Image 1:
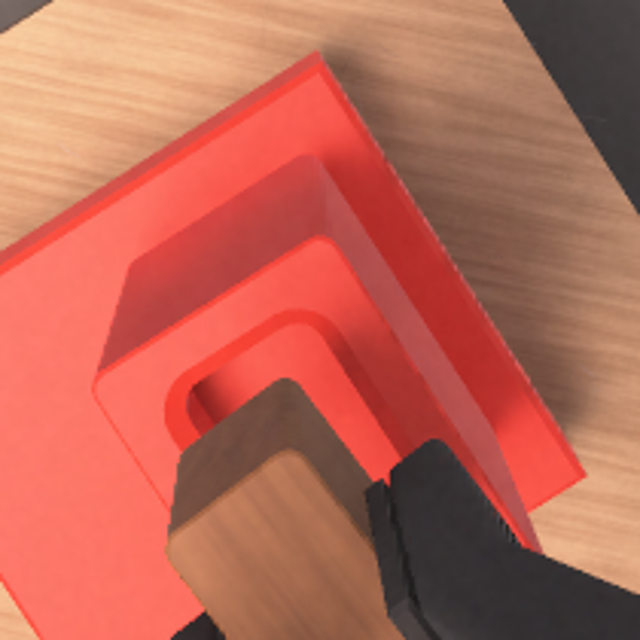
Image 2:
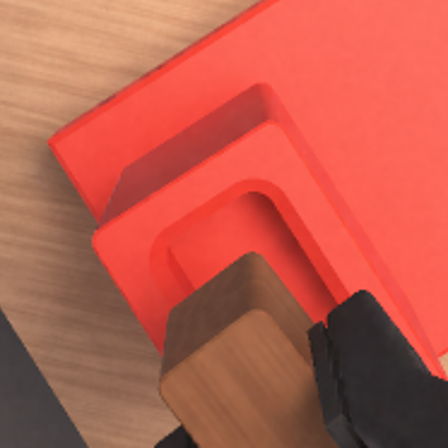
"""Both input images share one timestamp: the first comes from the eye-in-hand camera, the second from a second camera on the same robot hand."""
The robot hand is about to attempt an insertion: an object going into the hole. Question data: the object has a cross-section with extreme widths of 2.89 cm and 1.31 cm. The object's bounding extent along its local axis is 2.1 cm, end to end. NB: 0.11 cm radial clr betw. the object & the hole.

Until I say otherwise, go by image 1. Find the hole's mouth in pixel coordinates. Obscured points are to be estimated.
(326, 494)

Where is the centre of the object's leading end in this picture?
(329, 545)

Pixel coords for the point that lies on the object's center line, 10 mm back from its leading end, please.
(334, 590)

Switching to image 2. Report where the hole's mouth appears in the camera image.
(277, 326)

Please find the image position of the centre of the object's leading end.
(286, 383)

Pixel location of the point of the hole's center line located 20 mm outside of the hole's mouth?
(284, 380)

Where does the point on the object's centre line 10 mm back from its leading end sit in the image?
(291, 419)

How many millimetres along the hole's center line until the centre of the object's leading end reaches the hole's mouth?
16 mm

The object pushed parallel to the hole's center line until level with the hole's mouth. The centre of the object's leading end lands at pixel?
(280, 339)

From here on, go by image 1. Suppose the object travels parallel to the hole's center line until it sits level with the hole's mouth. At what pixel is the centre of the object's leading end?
(322, 477)

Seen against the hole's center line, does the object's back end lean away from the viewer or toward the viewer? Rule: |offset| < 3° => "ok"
ok

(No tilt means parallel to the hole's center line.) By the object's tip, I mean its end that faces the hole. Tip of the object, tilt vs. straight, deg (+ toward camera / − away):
-2°

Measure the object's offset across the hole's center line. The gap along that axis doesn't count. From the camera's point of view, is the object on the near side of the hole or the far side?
The near side.

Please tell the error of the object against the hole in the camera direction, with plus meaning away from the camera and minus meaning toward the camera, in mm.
-2 mm

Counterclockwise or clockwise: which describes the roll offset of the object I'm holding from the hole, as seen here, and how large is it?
Counterclockwise, 5°.

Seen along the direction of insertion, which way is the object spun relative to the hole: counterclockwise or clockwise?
It's spun counterclockwise.

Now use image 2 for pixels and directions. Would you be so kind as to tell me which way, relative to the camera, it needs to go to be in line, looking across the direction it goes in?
Toward the camera

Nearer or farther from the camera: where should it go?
nearer
